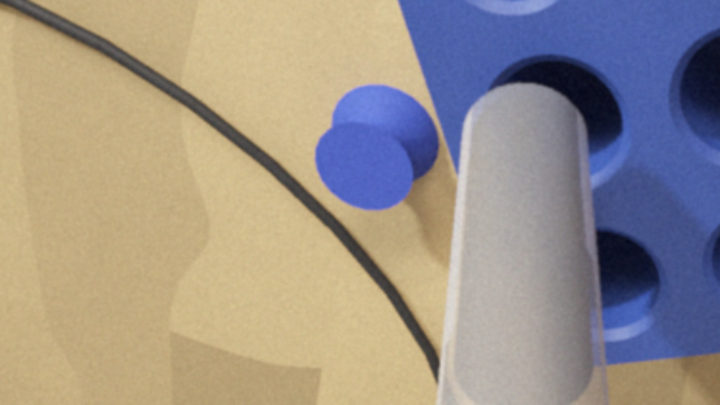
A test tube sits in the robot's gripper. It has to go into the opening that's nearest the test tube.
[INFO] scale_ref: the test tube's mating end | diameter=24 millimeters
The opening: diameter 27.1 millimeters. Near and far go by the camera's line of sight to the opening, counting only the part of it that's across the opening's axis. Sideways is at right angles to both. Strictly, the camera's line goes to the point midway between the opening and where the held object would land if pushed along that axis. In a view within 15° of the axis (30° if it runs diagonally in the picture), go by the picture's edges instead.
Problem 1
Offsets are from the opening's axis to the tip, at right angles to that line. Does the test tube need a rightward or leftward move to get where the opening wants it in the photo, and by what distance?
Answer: Rightward, 4.9 mm

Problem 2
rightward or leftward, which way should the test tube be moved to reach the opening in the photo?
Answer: rightward

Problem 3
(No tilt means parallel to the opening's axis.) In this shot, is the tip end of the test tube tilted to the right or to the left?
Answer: It's tilted to the left.

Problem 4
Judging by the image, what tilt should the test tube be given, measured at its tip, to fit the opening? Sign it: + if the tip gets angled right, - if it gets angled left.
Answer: 11.2°

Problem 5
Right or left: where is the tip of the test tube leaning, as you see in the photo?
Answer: left

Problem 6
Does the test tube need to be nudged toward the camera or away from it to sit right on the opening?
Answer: Away from it
